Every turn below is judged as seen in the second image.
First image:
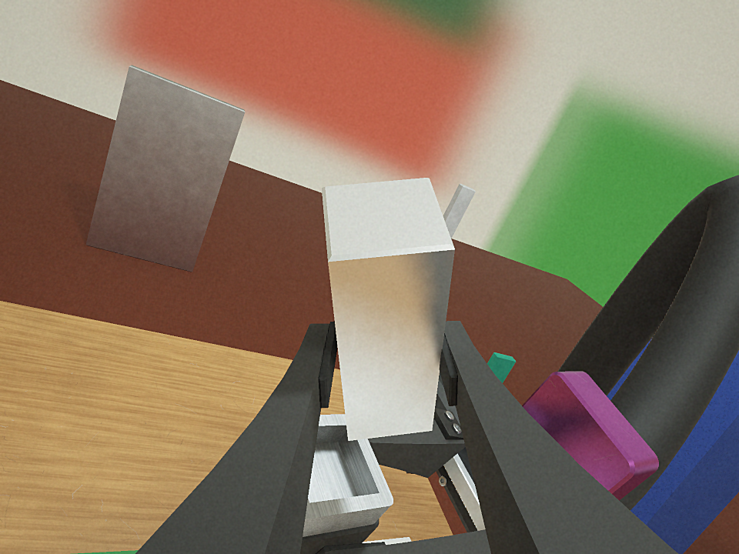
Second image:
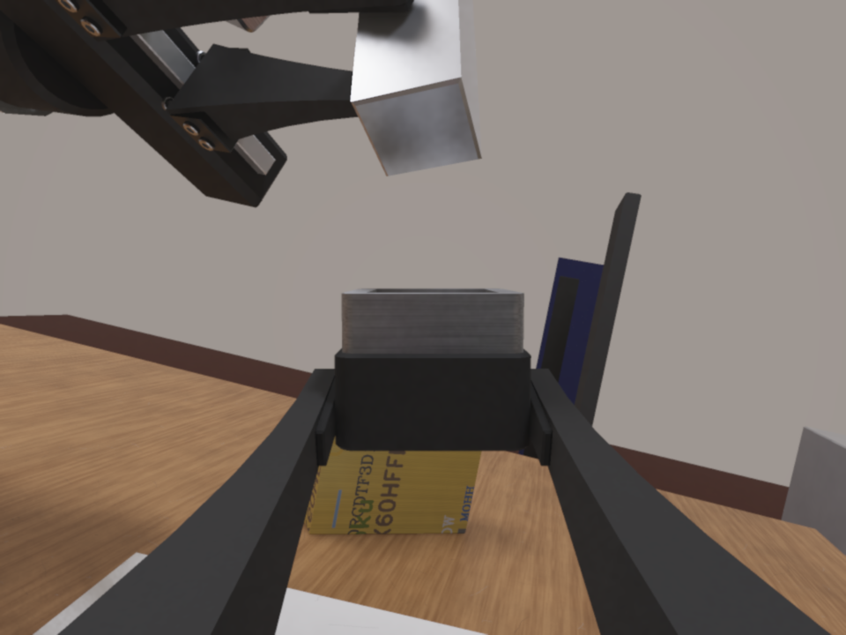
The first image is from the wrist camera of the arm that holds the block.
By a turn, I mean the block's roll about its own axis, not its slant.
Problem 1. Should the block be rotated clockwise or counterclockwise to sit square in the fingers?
Counterclockwise
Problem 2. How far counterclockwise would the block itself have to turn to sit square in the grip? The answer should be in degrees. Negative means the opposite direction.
6.4
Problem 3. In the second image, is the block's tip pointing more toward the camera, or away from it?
Toward
